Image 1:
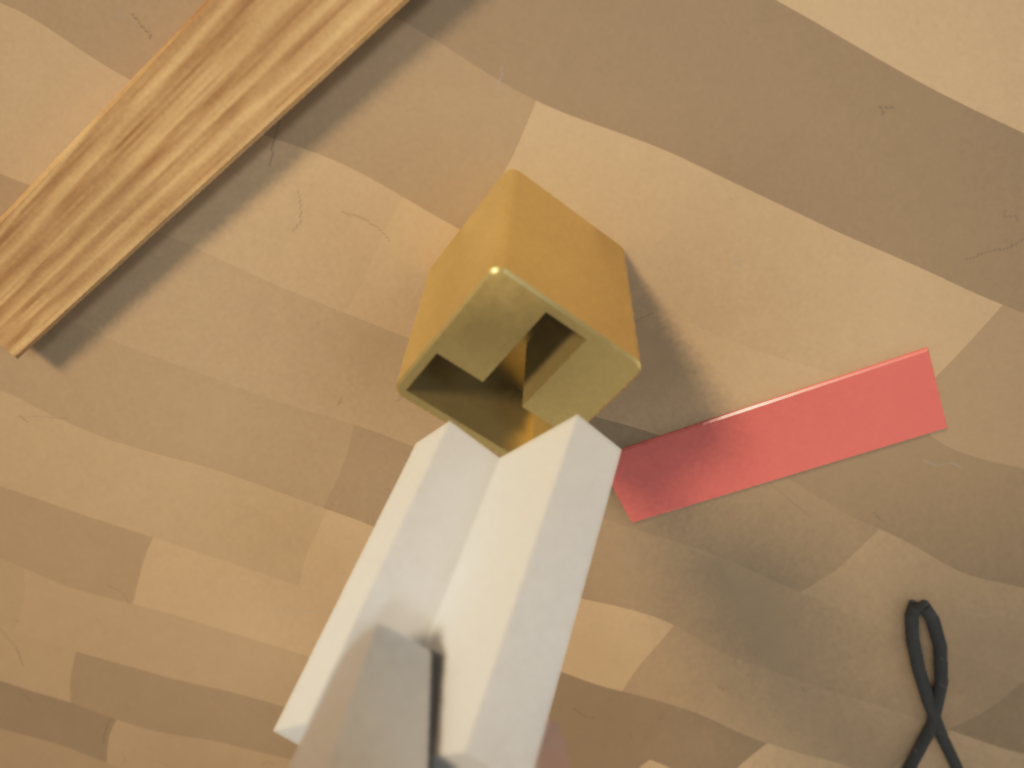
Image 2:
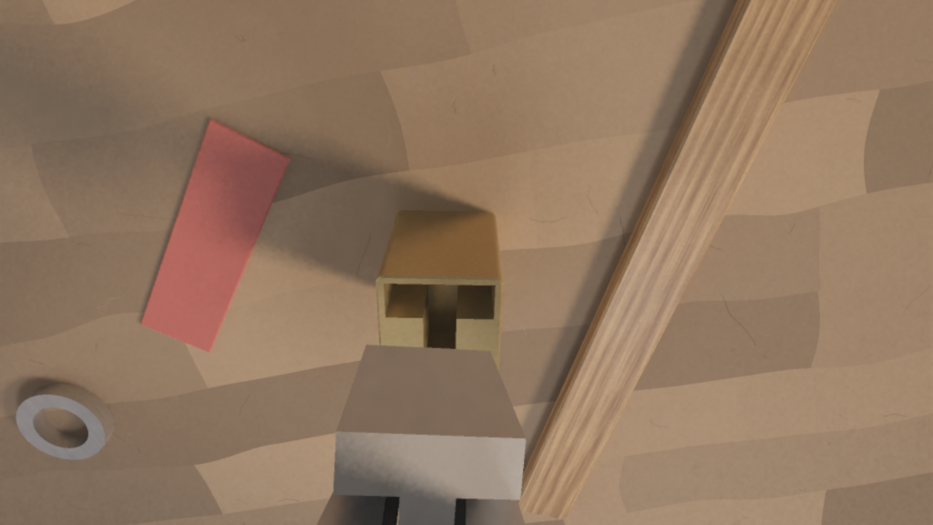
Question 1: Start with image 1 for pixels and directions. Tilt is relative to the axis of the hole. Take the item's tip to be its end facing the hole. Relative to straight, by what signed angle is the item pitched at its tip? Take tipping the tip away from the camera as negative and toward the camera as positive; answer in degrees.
+13.2°

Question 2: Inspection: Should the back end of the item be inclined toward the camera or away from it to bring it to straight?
The back end should be inclined 13.2° toward the camera.

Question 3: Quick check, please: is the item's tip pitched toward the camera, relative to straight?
Yes

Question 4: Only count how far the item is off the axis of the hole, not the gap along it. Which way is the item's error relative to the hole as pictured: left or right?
Right

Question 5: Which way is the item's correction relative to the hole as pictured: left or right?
Left

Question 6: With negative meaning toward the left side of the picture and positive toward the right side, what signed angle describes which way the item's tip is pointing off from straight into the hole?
+14.0°

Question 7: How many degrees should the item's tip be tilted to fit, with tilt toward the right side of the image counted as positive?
-14.0°

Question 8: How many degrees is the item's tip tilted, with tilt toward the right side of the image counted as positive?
14.0°

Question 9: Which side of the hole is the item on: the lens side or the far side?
the lens side

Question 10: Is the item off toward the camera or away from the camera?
toward the camera

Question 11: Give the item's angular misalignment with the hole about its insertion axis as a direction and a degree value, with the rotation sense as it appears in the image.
clockwise 3.9 deg

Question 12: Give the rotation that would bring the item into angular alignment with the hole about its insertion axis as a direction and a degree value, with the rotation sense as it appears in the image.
anticlockwise 3.9 deg

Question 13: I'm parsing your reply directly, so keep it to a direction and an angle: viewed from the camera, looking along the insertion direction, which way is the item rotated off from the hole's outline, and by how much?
clockwise 3.9°
